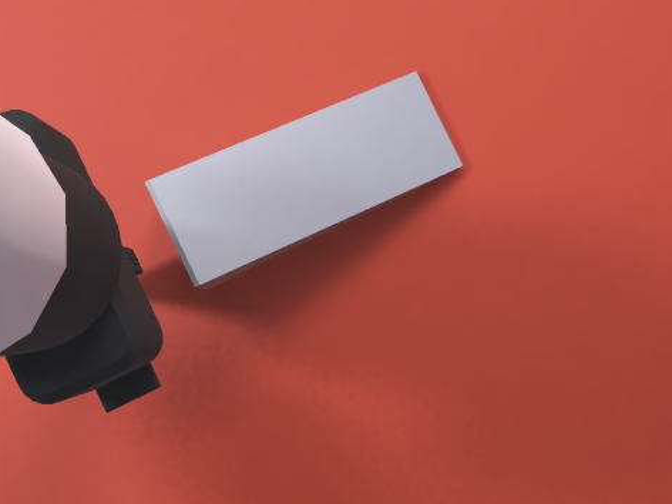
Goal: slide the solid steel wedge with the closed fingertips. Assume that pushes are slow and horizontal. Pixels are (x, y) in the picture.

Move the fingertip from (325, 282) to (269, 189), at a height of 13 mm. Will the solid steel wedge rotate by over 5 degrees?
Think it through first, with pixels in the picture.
In the picture, it goes mostly up.
The center of mass is at (274, 194).
The push's line passes through the center of mass.
Pushing up, through the center of mass, slides it with almost no turn.
Answer: No
